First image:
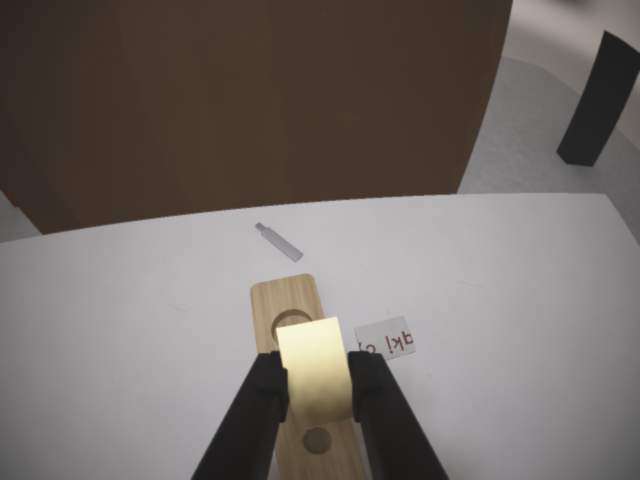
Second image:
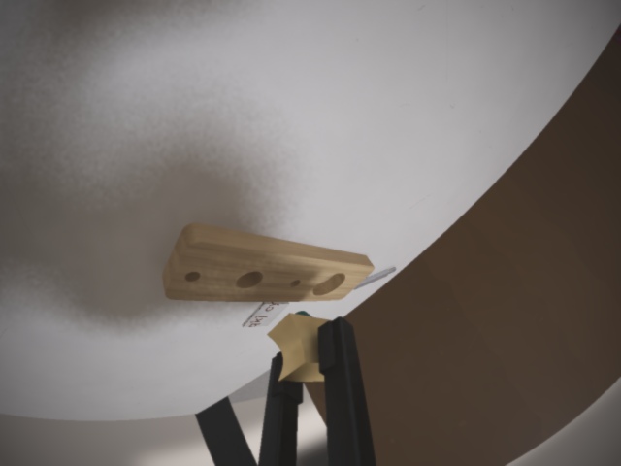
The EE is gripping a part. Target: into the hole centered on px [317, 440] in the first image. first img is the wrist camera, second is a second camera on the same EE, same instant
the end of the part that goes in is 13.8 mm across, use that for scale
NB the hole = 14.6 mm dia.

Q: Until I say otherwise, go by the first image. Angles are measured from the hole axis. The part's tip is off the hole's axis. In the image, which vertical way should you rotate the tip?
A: Down
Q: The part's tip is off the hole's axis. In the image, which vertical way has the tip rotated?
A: Up
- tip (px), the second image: (300, 314)
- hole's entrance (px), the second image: (250, 281)
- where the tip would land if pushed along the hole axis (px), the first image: (319, 376)
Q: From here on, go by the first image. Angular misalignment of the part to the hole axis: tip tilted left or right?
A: left
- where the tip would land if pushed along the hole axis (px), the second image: (289, 292)
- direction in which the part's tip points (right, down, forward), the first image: [0.00, 0.42, 0.91]
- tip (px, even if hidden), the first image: (317, 371)
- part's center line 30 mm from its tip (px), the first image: (317, 372)
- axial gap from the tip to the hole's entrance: 16.2 mm
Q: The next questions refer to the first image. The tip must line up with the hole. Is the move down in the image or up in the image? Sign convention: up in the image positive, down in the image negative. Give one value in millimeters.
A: -34.5
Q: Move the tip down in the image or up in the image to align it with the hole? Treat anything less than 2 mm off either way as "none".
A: down
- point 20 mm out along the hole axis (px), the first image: (314, 442)
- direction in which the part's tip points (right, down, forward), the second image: [-0.28, -0.64, 0.71]
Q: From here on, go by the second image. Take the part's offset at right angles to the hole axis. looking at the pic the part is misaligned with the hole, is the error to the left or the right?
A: to the right
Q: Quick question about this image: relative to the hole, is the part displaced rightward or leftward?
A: It's displaced rightward.
